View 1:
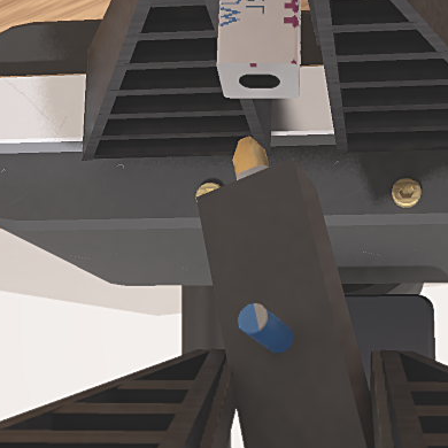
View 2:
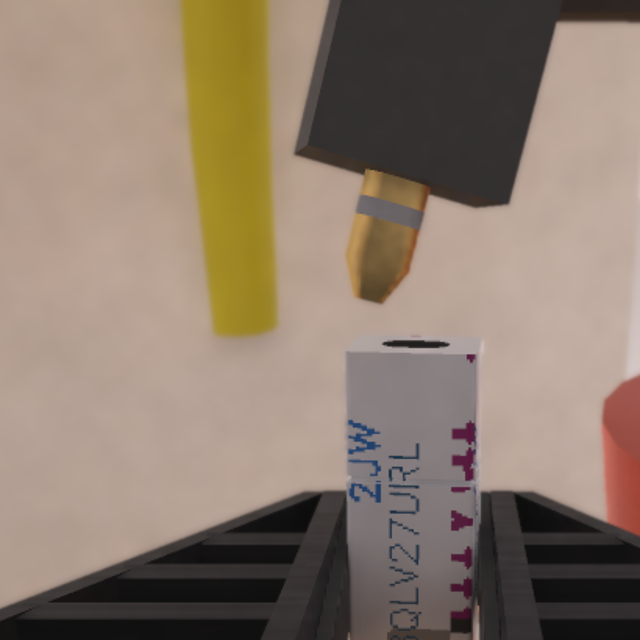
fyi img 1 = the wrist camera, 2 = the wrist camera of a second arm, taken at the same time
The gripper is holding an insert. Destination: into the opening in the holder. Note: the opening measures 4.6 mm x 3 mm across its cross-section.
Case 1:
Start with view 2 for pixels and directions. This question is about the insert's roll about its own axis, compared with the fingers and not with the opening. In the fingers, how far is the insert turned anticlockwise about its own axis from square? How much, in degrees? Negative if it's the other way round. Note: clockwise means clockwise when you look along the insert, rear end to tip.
20
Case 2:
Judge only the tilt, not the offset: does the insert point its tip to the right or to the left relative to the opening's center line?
Left
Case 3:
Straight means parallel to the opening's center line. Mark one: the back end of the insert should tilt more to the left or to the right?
left
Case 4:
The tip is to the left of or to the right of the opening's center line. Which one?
Left
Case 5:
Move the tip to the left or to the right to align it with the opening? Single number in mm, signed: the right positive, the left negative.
3
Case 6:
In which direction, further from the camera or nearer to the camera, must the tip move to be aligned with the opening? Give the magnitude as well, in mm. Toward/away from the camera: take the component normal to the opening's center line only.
Further, 6 mm
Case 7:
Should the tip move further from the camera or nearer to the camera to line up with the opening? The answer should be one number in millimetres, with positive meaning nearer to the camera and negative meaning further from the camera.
-6
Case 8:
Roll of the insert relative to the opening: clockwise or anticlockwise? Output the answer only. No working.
Anticlockwise
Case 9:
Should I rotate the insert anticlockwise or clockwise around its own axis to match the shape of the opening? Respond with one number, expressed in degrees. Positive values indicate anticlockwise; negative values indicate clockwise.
-19
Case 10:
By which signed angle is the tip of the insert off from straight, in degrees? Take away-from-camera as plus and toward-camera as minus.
-7°
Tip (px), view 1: (245, 140)
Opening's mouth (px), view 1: (259, 81)
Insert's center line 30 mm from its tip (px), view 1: (298, 373)
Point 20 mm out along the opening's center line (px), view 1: (254, 251)
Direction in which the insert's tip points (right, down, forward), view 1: [-0.22, -0.90, 0.39]
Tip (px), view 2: (368, 301)
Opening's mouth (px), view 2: (416, 344)
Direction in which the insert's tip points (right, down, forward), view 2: [-0.25, 0.96, 0.14]
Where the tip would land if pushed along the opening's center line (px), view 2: (368, 361)
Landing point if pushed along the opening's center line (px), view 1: (246, 112)
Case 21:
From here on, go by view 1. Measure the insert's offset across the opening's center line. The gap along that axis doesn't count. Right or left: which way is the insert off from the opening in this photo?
It's off to the left.
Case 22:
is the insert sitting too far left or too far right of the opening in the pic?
too far left
